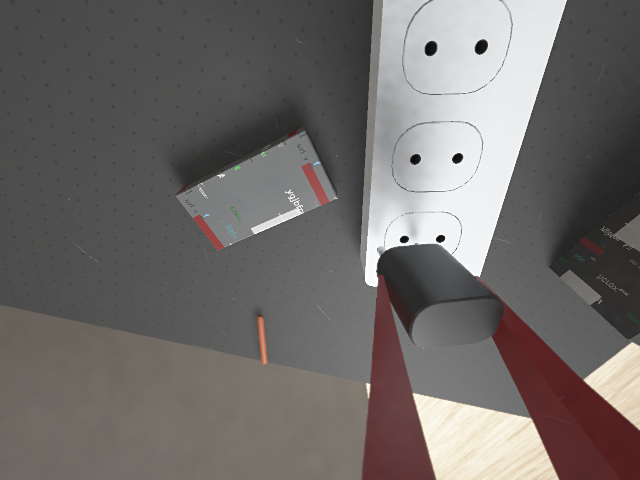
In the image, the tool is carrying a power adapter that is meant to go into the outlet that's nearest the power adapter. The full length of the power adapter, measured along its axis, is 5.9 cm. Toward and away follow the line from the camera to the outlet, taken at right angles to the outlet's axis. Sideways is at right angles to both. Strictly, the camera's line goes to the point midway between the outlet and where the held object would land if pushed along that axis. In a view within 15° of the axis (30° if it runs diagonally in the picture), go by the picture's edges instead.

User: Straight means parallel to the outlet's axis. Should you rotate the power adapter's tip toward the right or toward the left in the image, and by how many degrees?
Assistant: Toward the right, 9°

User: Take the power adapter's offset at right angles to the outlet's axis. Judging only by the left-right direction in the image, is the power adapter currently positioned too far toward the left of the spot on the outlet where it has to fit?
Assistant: Yes

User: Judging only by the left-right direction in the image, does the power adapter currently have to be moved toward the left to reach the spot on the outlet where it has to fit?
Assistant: No

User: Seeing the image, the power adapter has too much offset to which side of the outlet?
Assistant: The left
